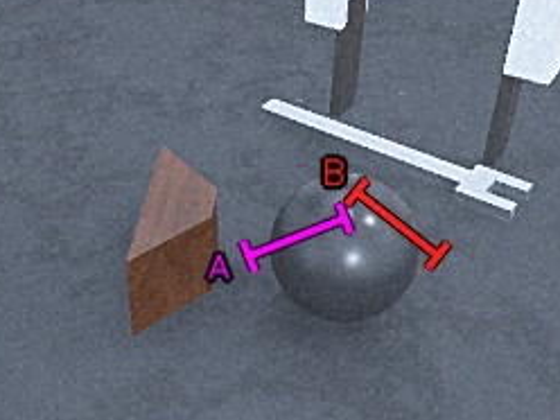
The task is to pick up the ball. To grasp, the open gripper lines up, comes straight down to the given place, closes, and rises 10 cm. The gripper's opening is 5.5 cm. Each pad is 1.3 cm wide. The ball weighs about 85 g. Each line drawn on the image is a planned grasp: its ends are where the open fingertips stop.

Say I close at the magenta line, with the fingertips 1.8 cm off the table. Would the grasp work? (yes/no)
no
